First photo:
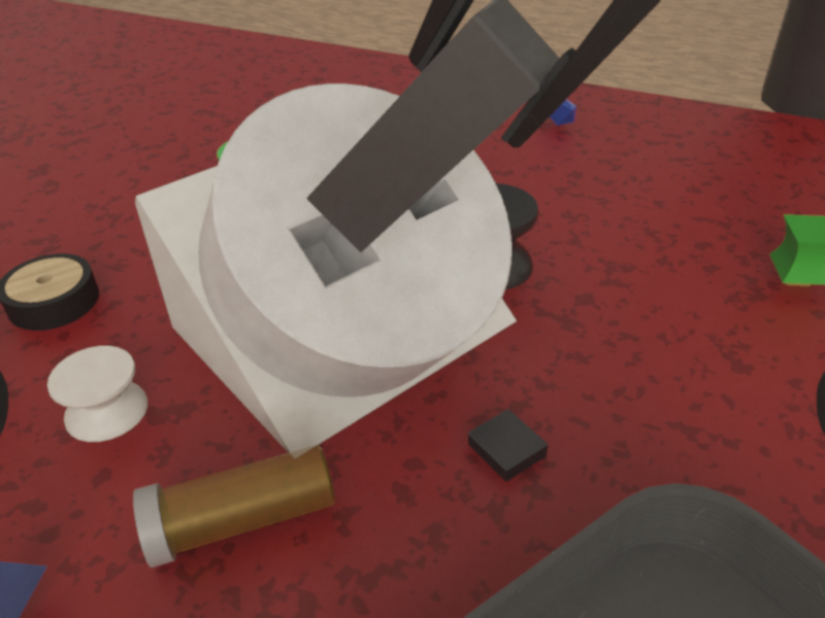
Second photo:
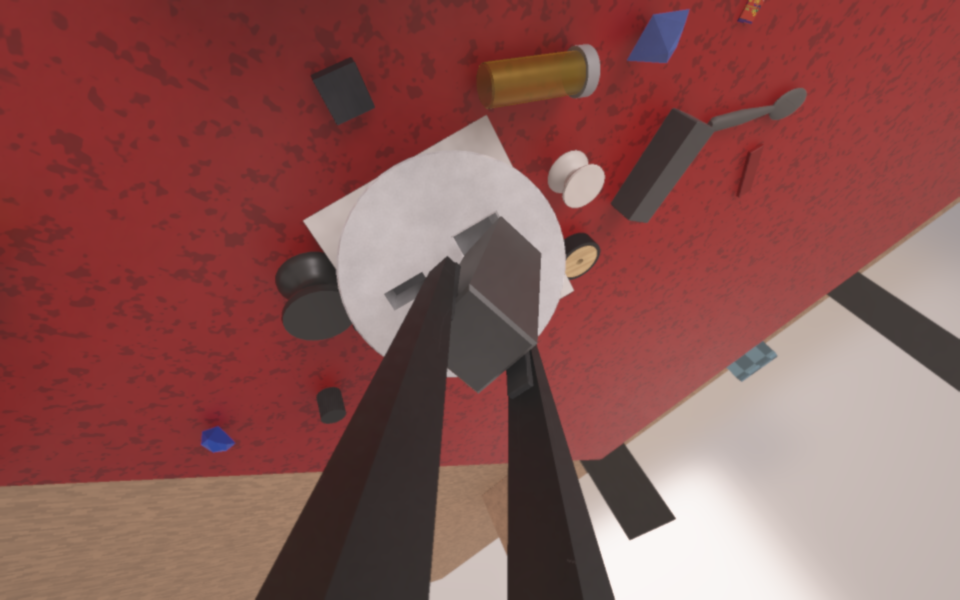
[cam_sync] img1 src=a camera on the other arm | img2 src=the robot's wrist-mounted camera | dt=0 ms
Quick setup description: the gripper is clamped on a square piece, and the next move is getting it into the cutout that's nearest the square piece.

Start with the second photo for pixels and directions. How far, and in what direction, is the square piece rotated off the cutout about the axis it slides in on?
20 degrees counterclockwise
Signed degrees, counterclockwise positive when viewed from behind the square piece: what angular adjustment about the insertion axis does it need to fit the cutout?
-20
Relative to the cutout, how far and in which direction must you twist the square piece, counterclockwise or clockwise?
Twist it 20° clockwise.
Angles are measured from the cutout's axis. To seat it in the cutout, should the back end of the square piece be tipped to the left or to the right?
right
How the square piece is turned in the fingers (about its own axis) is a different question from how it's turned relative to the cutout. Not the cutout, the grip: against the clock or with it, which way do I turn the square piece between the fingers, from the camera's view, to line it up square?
with
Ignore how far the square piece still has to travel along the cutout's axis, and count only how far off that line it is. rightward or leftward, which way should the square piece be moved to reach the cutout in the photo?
leftward
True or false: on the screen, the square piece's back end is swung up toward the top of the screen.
False
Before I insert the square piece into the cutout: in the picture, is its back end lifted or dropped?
Dropped
